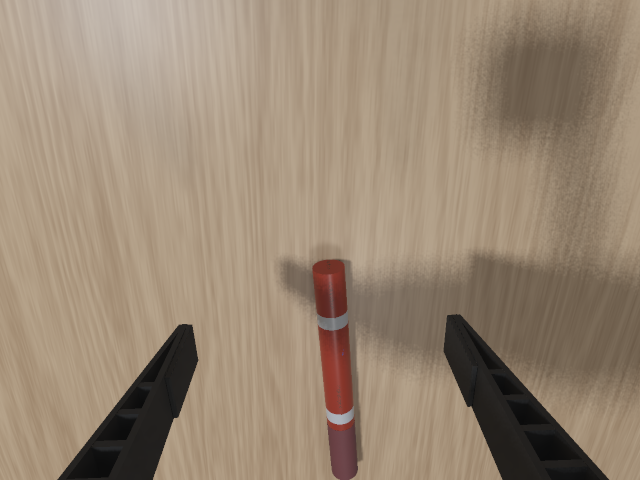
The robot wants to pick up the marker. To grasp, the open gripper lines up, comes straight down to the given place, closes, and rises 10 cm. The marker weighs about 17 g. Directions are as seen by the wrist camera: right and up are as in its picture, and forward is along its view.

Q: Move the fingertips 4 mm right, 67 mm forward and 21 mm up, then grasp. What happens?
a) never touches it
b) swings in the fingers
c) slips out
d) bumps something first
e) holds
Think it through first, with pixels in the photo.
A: Open fingertips: [240, 270] and [414, 264]
Their height above the table: 5 mm
Way in: clear.
The fingers overlap it by 11 mm from their tips.
Width at the pads: 15 mm
Once gripped, the pads press on it head-on.
Weight: about 17 g
Center of mass: [337, 379], 67 mm horizontally from the middle of where it's gripped
The pads can hold that.
Answer: e

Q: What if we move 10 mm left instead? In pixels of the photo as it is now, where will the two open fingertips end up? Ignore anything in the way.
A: [167, 342] and [417, 333]

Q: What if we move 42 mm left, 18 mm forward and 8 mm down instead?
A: [100, 352] and [323, 344]

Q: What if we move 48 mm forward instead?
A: [224, 318] and [415, 311]

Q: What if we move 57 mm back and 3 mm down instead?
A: [125, 413] and [515, 399]

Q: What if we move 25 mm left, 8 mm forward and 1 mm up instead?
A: [134, 335] and [371, 326]

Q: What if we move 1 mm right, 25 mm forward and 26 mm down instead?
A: [215, 391] and [430, 383]
